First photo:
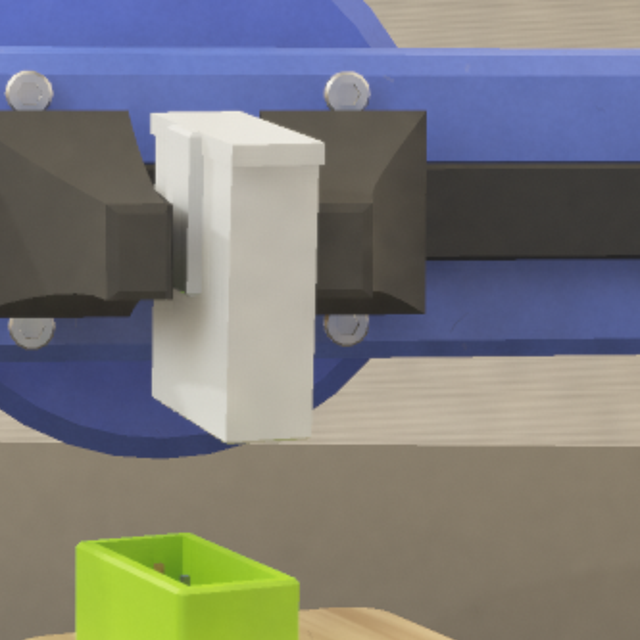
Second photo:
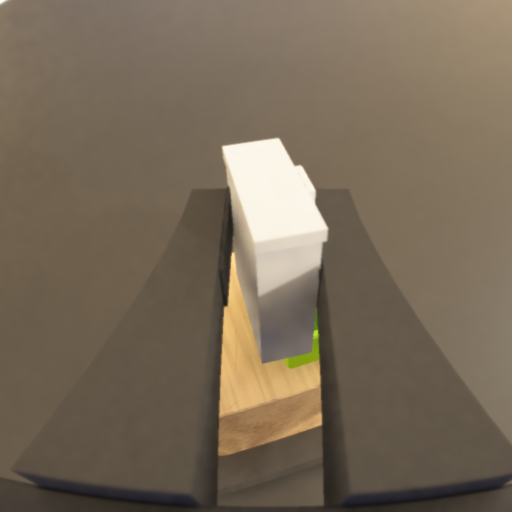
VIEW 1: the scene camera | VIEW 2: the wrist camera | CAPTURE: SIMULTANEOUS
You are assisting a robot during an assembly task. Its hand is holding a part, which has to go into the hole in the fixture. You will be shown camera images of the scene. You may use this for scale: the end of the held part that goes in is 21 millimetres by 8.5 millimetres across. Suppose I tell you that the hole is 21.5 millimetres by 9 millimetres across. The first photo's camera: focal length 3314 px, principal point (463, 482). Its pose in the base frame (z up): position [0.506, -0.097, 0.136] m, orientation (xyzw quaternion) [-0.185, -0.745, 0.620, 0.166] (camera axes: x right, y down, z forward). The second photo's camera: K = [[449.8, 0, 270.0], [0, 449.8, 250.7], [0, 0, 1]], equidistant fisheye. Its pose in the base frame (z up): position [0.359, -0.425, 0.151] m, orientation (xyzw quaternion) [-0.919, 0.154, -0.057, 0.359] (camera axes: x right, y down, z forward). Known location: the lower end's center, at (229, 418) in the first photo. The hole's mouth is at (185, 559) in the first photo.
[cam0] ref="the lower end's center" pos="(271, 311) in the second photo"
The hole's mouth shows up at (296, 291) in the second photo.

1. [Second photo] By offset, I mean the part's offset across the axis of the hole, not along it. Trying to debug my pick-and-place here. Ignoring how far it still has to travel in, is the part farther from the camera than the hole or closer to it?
Closer

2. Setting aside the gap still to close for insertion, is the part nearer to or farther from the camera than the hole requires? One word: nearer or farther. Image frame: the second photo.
nearer
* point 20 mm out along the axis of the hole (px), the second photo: (300, 224)

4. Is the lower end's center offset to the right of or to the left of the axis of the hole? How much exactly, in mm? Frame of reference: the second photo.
left, 4.8 mm

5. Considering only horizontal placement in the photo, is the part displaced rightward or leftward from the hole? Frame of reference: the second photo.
It's displaced leftward.
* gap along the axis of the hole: 11.0 mm

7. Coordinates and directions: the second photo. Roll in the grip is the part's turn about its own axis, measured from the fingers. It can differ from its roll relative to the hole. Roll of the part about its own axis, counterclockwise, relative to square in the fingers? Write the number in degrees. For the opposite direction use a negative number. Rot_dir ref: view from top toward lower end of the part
14

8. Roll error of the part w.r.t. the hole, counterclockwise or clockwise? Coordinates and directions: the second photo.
clockwise

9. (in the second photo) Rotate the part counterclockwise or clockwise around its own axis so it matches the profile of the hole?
counterclockwise
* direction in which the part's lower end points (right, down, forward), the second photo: [0.01, 0.72, 0.69]
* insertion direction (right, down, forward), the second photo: [0.01, 0.68, 0.74]
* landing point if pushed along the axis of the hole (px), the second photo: (271, 343)
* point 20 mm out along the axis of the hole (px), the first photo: (185, 345)

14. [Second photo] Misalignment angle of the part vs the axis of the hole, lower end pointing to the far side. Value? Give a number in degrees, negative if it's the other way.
-3

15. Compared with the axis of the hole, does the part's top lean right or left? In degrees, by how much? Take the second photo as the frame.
left, 1°

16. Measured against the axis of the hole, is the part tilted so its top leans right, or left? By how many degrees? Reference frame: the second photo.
left, 1°
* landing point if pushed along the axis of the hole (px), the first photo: (229, 531)
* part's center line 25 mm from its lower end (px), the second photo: (268, 199)

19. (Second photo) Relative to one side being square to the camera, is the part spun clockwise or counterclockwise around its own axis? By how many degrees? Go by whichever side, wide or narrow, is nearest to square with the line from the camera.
counterclockwise, 13°
